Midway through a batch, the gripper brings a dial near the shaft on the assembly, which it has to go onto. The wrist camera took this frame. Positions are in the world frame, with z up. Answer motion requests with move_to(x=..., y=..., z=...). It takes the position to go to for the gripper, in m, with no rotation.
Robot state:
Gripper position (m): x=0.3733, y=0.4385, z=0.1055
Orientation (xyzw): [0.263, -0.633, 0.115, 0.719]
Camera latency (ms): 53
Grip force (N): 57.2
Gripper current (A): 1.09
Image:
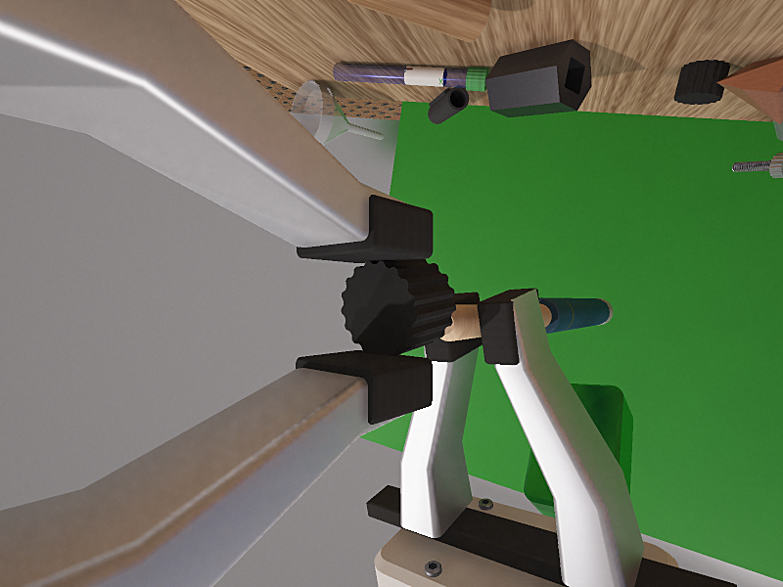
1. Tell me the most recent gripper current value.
1.09 A
